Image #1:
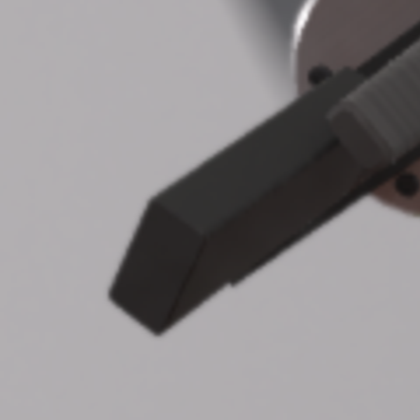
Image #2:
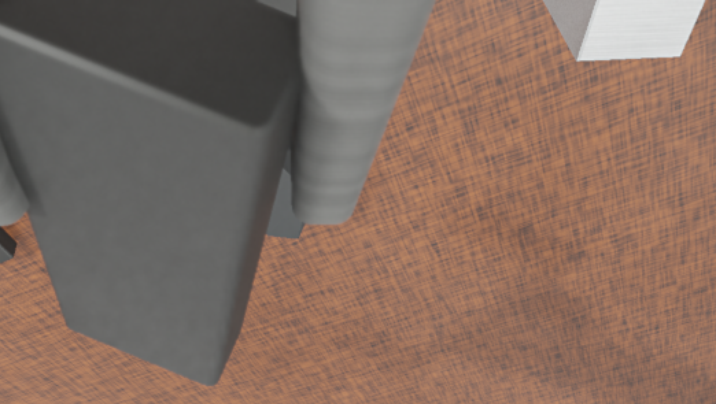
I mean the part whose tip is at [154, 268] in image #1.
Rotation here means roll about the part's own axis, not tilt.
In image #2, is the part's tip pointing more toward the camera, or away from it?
away

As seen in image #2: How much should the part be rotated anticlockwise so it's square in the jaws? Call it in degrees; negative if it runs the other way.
+22

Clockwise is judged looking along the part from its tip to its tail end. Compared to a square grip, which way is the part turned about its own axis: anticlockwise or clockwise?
anticlockwise
